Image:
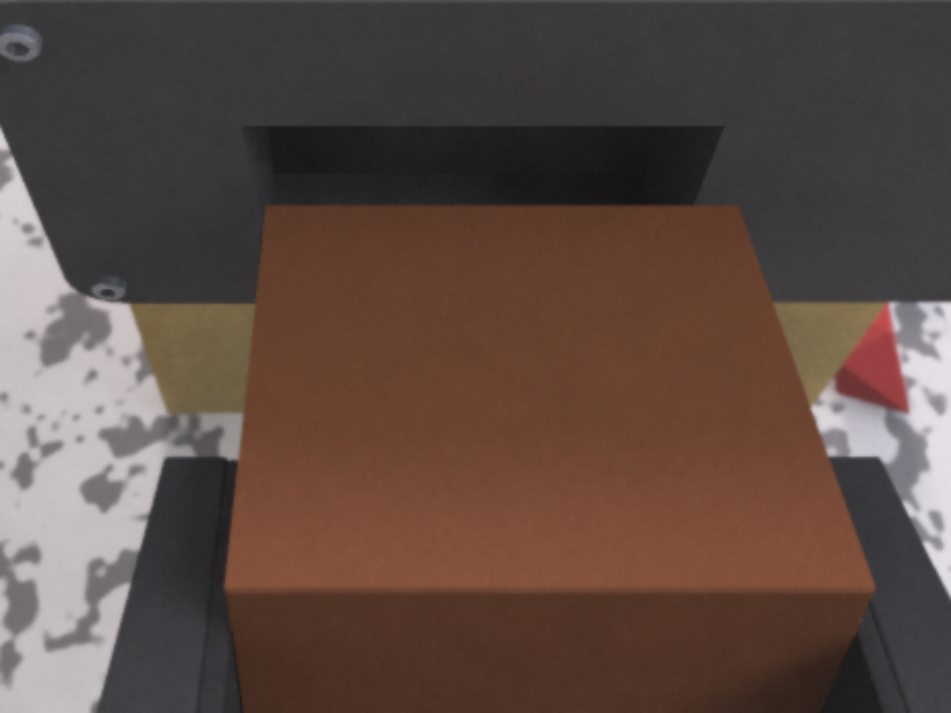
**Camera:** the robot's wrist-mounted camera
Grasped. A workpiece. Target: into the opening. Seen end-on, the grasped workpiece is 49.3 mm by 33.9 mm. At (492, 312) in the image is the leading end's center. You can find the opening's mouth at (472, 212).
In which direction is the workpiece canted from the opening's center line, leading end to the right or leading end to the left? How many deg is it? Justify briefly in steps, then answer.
Leading end at (492, 312)
30 mm back along its center line: (520, 576)
If it were straight, that would be at (514, 608)
The difference has a component of 7.9 px to the right
At about 10.78 px/mm, that's 7.9 / 10.78 = 0.7 mm
Its back end leans asin(0.7 / 30) = 1° that way, so its leading end points to the left
Final answer: left, 1°

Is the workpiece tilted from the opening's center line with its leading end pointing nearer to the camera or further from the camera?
further

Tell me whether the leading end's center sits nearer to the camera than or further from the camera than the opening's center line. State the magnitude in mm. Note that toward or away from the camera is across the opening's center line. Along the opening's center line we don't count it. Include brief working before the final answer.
Leading end at (492, 312), opening at (472, 212)
Gap along the axis ≈ 10.4 mm
Pushed straight in, it lands at (486, 230)
Its miss has a component of 18.6 px further from the camera
Scale that way ≈ 4.31 px/mm
Offset = 18.6 / 4.31 = 4.3 mm
Final answer: further, 4.3 mm

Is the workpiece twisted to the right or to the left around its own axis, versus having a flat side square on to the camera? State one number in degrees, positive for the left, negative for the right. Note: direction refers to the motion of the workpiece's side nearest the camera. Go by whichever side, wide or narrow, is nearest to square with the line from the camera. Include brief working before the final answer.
Across its leading end, its midline runs from (274, 312) to (711, 312)
Square to the camera, that would run from (277, 330) to (714, 293)
So it's rolled about 7° to the right
Final answer: -7
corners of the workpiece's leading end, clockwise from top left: (266, 204), (737, 204), (688, 406), (281, 406)
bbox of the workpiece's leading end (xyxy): [266, 204, 737, 406]
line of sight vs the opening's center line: 60°
